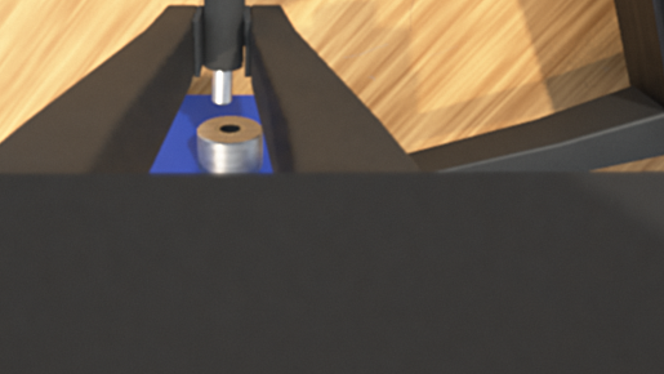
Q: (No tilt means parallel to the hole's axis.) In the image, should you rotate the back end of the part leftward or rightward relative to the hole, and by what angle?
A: Leftward, 2°
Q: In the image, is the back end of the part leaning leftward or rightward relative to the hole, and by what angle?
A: Rightward, 2°
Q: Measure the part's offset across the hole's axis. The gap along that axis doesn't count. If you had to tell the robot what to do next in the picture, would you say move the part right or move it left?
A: I'd say move it right.
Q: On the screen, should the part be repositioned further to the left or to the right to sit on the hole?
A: It should be repositioned further to the right.
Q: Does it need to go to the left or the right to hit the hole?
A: right
